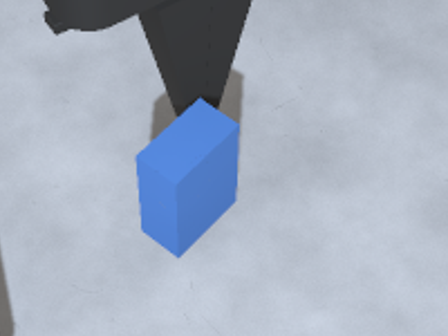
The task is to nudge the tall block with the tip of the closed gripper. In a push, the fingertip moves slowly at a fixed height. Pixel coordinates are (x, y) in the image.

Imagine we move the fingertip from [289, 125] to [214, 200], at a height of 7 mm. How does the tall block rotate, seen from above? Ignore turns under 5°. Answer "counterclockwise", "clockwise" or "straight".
clockwise
